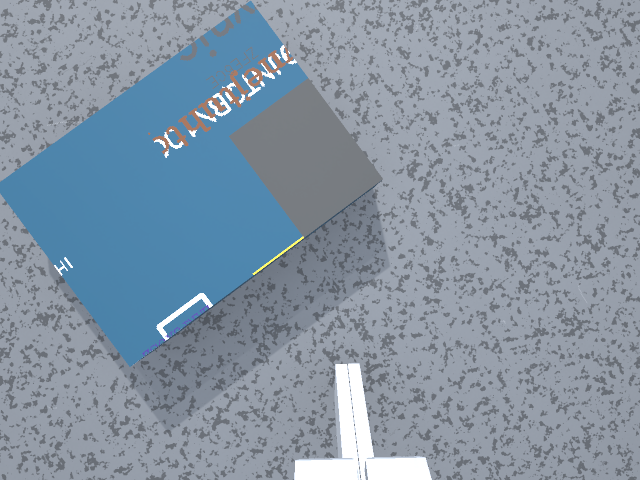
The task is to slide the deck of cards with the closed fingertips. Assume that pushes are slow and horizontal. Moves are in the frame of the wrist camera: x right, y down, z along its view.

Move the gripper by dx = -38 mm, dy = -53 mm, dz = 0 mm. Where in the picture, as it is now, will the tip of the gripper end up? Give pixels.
(226, 216)

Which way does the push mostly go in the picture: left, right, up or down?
up

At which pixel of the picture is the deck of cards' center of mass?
(200, 187)

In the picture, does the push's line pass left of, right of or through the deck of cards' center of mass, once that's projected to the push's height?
Through it

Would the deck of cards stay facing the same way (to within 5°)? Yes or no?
Yes
